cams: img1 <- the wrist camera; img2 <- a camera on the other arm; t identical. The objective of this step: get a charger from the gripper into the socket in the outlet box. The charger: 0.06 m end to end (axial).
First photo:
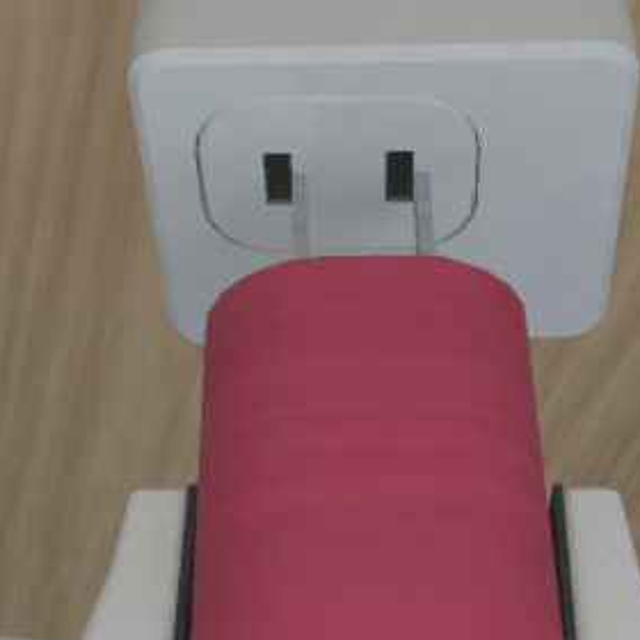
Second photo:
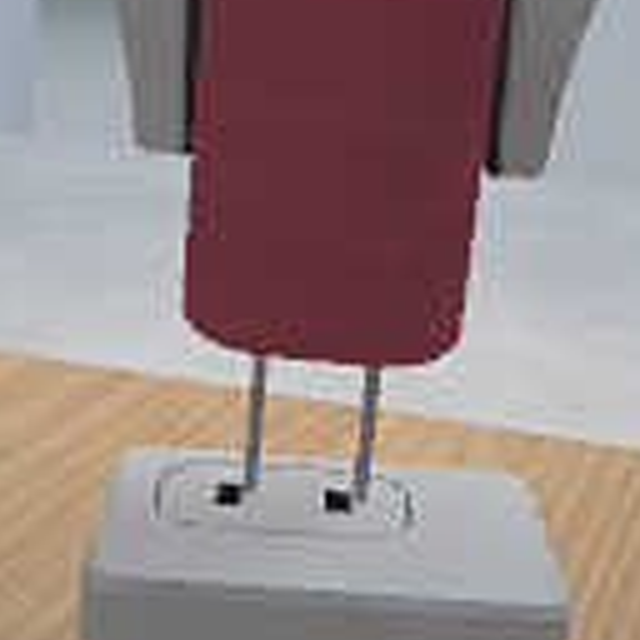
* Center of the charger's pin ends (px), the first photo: [361, 190]
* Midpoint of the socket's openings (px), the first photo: [338, 178]
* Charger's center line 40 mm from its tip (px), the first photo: [372, 526]
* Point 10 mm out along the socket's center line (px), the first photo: [338, 249]
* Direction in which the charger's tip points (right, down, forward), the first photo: [-0.05, -0.77, 0.64]
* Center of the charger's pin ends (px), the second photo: [305, 488]
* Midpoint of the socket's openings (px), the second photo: [284, 498]
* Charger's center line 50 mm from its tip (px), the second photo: [348, 44]
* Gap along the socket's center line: 1.5 mm
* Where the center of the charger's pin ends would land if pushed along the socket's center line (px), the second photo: [304, 500]
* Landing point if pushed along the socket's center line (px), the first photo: [361, 180]
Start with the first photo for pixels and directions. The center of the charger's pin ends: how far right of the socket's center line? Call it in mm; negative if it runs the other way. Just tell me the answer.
2.3
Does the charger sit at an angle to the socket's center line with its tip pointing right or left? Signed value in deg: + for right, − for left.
-1
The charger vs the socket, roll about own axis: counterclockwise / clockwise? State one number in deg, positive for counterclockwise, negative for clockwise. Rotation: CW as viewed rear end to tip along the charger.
-1
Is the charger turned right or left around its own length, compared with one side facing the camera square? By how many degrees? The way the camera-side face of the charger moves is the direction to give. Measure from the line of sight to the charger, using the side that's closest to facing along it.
Right, 1°
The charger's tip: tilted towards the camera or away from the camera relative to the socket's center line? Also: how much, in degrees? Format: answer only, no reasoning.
Towards, 2°
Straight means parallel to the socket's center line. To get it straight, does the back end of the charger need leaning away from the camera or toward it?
Toward the camera
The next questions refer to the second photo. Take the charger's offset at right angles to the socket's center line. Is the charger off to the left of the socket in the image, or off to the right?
It's off to the right.
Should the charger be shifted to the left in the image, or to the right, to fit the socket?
It should be shifted to the left.
